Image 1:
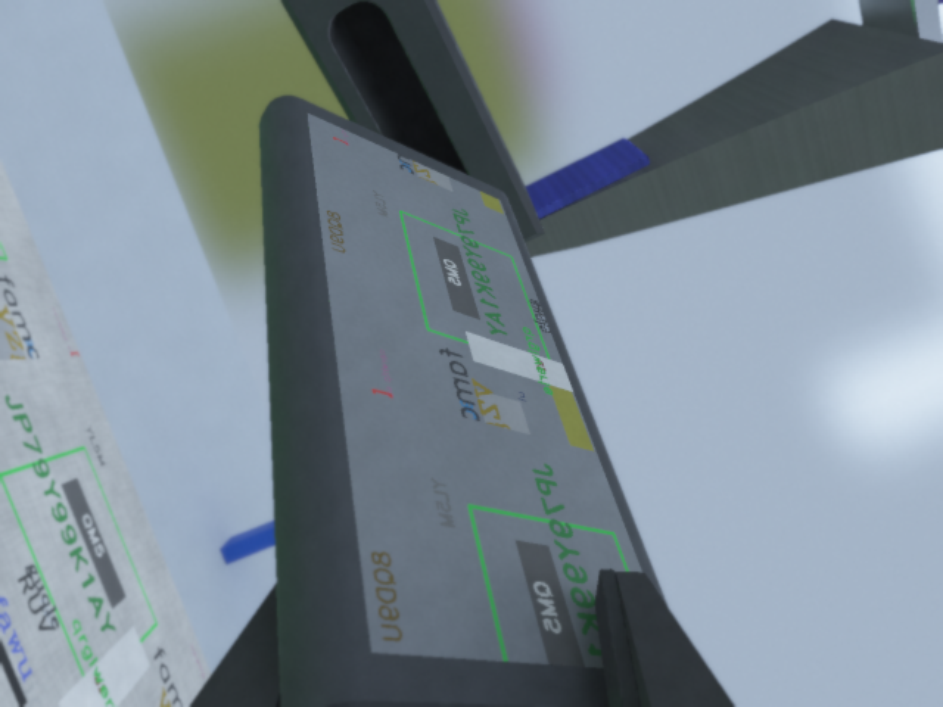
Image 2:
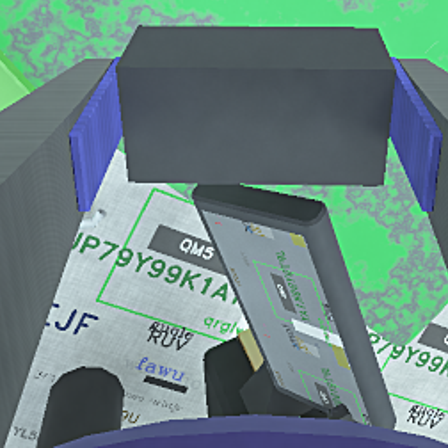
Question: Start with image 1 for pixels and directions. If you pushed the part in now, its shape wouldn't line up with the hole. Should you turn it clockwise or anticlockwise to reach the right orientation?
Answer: Turn it clockwise.

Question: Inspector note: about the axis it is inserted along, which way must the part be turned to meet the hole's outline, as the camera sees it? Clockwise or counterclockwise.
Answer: clockwise

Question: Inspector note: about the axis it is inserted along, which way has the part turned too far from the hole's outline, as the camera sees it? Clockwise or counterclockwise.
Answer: counterclockwise

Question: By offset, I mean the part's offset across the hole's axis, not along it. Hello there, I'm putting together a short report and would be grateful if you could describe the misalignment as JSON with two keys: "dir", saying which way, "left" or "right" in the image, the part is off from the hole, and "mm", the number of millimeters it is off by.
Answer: {"dir": "left", "mm": 3.9}

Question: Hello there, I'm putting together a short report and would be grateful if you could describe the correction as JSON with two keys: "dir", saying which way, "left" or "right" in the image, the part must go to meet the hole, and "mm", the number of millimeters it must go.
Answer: {"dir": "right", "mm": 3.9}

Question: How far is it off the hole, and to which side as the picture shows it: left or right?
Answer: 3.9 mm to the left

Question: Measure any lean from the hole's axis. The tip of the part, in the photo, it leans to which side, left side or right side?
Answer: left

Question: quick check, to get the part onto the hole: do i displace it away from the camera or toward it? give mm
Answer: toward the camera, 1.6 mm

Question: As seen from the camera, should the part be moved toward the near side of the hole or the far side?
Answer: near

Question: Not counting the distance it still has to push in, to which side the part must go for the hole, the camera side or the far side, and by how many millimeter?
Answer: To the camera side, 1.6 mm.

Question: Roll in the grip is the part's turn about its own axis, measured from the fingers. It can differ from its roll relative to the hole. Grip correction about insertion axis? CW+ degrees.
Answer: -33.4°

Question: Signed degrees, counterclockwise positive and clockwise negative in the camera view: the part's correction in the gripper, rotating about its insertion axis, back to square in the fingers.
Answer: 33.4°

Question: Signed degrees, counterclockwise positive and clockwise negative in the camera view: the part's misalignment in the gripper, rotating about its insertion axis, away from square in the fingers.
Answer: -33.4°

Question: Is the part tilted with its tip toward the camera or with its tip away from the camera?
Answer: It's tilted 15.6° with its tip toward the camera.

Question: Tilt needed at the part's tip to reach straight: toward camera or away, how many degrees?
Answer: Away, 15.6°
